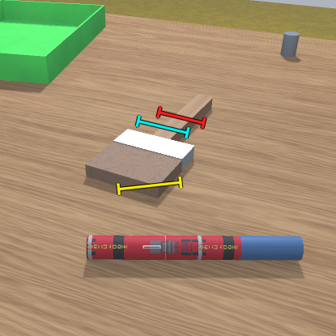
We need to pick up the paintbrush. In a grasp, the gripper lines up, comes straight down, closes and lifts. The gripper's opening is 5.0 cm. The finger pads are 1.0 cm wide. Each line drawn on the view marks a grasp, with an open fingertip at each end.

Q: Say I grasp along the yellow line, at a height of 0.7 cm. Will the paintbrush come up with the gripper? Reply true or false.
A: false
